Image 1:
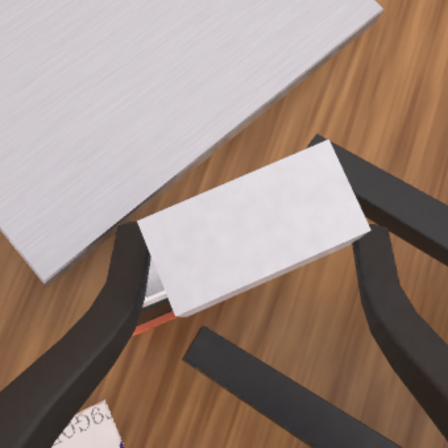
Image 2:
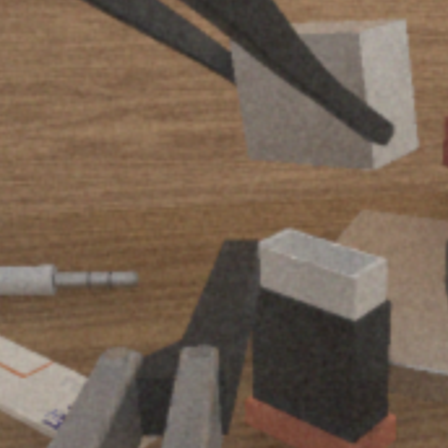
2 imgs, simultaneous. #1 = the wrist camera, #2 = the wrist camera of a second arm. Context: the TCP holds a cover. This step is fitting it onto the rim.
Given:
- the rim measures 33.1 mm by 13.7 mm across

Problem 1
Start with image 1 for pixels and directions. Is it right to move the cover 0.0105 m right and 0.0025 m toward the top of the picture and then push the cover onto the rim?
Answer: Not yet. That move goes the wrong way. Tilt the cover's tail end 7° right and 5° toward the top of the picture, pivoting on its bottom. Shift the cover 0.0105 m left and 0.0025 m toward the top of the picture. Then guide it straight on.
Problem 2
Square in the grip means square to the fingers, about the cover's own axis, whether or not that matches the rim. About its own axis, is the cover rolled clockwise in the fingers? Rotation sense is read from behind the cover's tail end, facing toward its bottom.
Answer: no
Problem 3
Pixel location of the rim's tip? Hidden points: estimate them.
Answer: (192, 251)
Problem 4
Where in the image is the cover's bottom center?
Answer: (252, 241)
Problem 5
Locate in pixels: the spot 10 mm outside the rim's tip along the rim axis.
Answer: (195, 244)
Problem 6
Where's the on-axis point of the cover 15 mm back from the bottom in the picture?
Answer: (253, 234)
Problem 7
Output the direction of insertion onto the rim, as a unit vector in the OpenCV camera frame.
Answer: [-0.13, 0.30, 0.95]
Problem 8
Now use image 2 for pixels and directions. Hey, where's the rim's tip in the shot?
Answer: (319, 252)
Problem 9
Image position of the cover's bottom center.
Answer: (332, 154)
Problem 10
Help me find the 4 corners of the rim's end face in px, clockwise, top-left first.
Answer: (254, 244), (288, 228), (387, 259), (355, 278)
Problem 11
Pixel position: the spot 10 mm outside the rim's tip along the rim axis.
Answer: (319, 216)
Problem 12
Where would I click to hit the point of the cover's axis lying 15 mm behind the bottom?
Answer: (323, 92)
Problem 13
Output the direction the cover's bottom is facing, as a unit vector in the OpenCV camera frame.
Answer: [0.11, 0.94, 0.32]
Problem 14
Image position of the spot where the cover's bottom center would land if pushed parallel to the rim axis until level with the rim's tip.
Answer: (331, 269)
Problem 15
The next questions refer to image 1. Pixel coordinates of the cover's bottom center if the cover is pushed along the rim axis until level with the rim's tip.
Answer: (235, 262)
